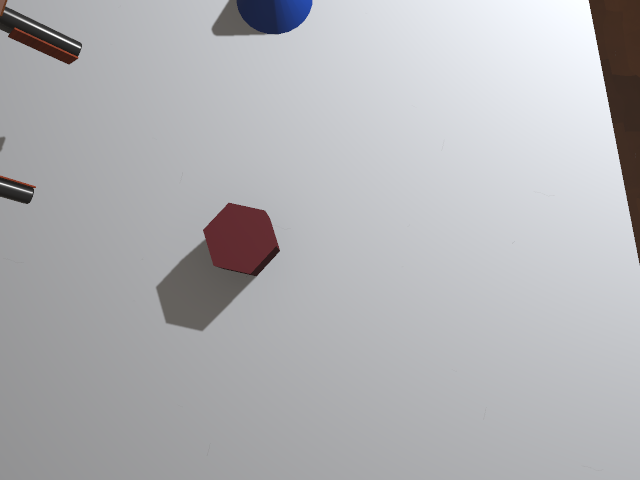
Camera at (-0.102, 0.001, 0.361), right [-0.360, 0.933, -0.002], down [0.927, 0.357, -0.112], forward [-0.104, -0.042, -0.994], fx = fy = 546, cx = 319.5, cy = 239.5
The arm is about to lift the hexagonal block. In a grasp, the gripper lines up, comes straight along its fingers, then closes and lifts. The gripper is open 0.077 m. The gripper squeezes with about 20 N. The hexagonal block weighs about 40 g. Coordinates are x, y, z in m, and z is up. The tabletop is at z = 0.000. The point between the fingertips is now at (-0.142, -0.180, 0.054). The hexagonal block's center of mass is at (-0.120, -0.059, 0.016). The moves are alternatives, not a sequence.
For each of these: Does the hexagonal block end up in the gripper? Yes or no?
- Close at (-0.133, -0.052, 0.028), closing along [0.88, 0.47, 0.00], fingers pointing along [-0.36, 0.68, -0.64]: Yes
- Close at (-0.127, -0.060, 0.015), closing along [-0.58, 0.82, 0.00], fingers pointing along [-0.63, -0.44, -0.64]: Yes
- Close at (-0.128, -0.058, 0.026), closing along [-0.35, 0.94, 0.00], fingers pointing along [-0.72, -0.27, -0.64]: Yes
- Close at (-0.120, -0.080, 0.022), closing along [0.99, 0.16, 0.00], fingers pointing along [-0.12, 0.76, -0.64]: No
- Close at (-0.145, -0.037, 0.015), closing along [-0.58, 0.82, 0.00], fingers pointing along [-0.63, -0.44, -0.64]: No
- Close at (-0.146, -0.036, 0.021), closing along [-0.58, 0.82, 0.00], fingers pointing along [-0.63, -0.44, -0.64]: No
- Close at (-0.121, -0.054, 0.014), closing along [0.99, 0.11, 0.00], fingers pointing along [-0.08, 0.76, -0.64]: Yes
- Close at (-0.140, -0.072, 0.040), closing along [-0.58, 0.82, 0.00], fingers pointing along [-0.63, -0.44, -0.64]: No
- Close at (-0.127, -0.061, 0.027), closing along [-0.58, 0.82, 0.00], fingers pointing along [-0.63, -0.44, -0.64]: Yes
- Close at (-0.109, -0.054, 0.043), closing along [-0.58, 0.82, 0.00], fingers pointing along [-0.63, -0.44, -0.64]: No
